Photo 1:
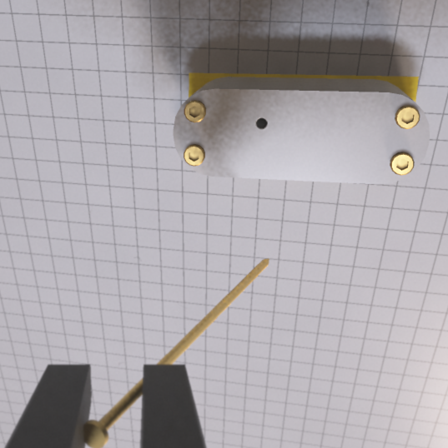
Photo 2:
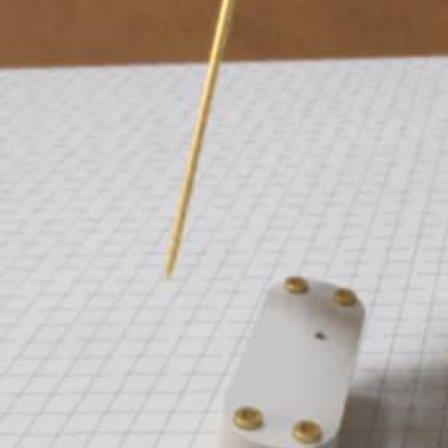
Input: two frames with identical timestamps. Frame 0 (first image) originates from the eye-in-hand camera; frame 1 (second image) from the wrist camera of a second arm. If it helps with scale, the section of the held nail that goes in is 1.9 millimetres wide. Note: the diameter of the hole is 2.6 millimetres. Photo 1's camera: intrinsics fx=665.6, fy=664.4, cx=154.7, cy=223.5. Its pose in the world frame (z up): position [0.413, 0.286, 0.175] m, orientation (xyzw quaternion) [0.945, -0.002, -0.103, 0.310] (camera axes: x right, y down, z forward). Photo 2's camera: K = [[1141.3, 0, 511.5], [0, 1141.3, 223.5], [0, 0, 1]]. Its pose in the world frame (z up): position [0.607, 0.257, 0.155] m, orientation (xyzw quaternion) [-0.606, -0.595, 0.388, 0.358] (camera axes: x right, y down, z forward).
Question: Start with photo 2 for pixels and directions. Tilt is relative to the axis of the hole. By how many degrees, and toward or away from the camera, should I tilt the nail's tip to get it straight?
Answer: 16 degrees, away from the camera.

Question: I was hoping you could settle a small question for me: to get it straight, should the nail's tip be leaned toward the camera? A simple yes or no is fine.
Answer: No

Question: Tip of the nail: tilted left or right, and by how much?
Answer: Left by 2°

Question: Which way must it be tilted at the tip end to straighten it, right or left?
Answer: right
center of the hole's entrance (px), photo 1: (261, 123)
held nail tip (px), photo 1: (268, 259)
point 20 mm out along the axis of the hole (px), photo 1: (256, 138)
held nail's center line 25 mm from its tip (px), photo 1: (231, 296)
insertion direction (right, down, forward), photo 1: [0.21, -0.31, 0.93]
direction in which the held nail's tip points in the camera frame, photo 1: [0.46, -0.28, 0.84]
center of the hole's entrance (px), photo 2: (321, 335)
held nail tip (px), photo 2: (166, 280)
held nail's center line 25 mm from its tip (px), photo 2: (193, 160)
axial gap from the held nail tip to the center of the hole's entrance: 6.6 mm
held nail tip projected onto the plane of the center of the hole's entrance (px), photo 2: (162, 307)
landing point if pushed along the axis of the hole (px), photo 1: (270, 249)

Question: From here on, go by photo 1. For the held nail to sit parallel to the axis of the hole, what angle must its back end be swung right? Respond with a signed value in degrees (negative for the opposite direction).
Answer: 16

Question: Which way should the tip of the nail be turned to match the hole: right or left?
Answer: Left
